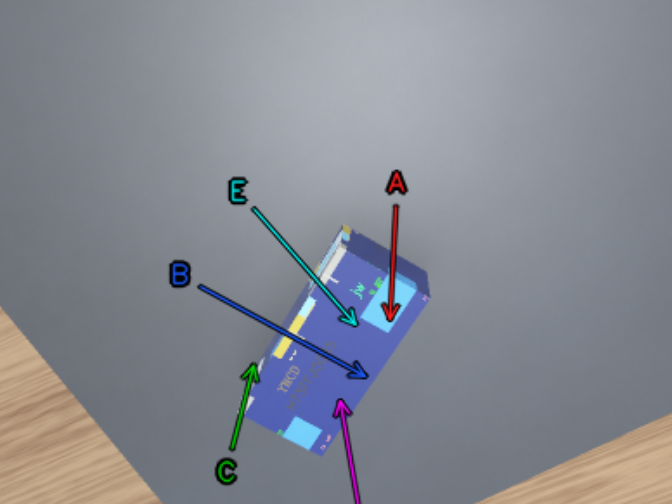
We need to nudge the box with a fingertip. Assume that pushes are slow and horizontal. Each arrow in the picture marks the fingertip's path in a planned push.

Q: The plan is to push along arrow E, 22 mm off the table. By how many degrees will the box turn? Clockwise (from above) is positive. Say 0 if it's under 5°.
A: 33
